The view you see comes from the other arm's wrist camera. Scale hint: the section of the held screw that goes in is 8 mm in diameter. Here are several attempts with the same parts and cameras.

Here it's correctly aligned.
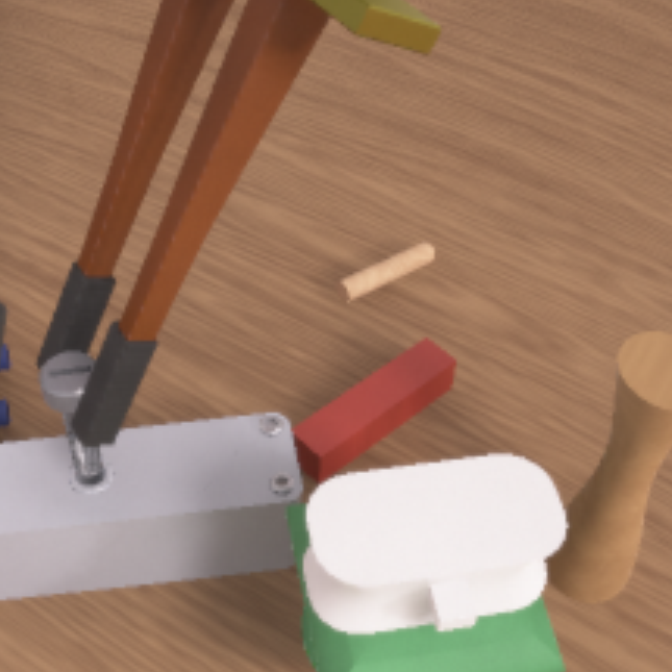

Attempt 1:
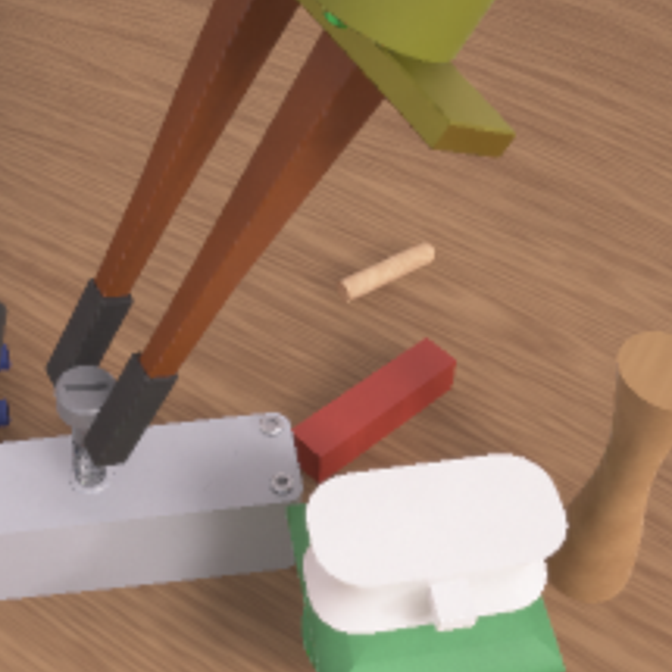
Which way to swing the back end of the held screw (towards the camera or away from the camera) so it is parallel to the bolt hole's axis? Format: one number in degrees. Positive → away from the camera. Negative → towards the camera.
5
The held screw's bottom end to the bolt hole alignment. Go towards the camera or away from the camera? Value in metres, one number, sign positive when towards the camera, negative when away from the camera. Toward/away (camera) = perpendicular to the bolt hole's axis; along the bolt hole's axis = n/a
-0.003

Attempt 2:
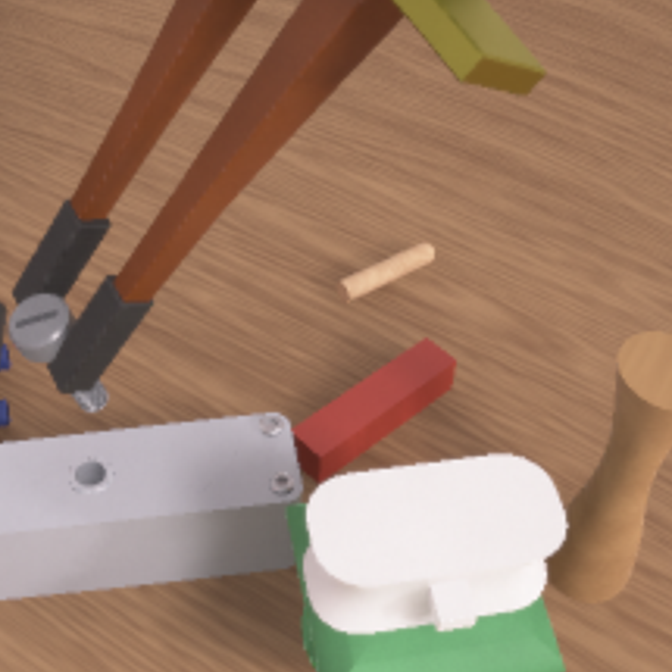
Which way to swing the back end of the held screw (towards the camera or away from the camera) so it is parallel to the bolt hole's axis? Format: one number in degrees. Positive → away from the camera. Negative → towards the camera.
8
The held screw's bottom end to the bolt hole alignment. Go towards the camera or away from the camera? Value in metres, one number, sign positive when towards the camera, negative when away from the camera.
0.001

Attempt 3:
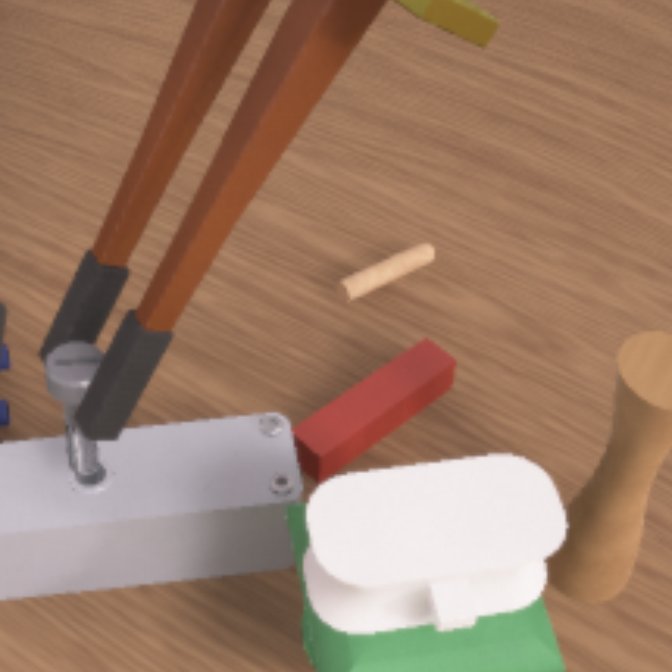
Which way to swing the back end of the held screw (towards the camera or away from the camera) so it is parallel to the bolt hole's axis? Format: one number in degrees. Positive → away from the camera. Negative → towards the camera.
-1
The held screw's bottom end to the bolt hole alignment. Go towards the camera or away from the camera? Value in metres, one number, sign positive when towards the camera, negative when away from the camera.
-0.005

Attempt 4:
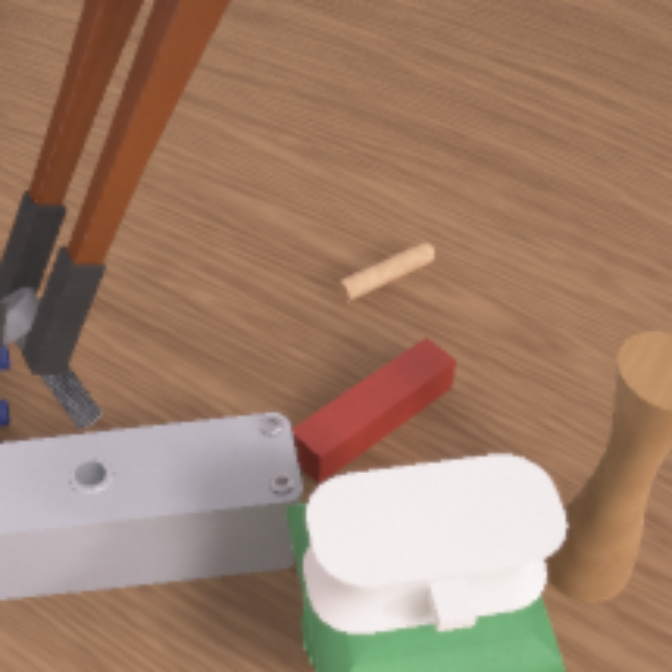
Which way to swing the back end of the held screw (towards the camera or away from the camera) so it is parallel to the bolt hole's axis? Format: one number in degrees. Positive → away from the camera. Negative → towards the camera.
-26
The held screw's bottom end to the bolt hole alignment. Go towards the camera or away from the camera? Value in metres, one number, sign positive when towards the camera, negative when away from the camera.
0.001

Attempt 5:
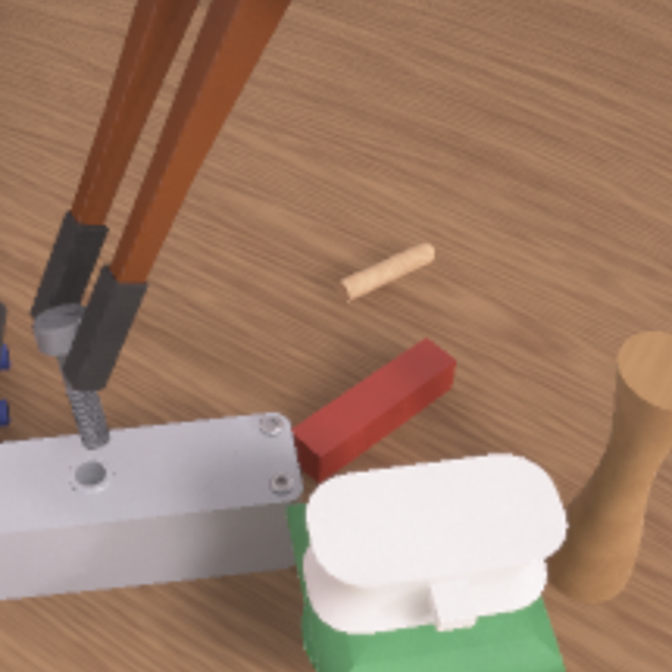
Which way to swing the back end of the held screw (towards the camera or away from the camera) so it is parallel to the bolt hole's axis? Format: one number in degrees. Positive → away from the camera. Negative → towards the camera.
-19
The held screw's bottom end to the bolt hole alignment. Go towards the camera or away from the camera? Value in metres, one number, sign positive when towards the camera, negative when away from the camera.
0.001

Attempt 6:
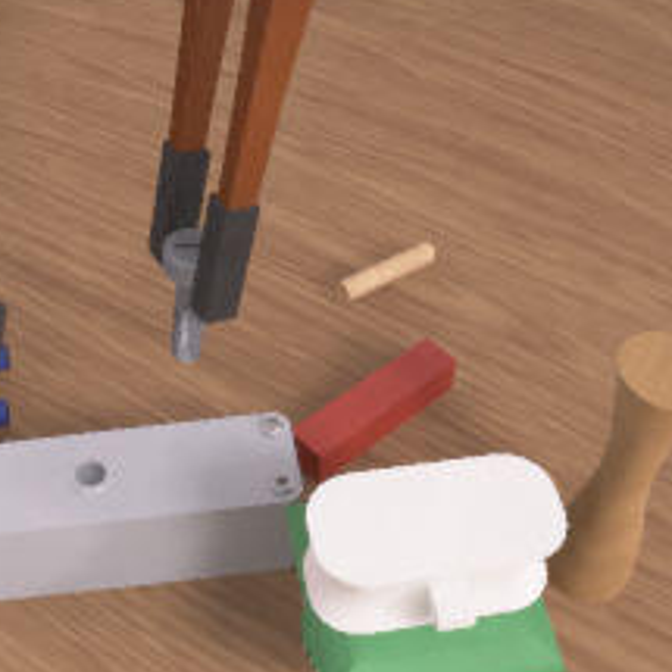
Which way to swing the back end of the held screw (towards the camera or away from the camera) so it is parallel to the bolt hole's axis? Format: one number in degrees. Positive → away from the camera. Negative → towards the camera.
2
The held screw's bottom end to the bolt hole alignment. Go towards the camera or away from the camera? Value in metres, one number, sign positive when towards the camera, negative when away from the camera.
0.016

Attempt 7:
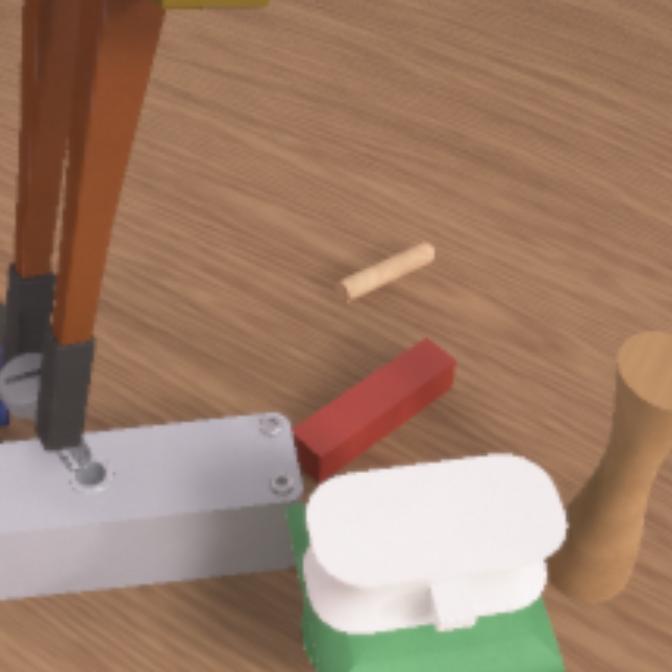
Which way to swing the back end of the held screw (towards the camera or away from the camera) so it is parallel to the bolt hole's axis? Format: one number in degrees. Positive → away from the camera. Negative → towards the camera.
3
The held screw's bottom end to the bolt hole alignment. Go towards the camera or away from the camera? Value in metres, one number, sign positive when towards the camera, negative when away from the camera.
-0.003
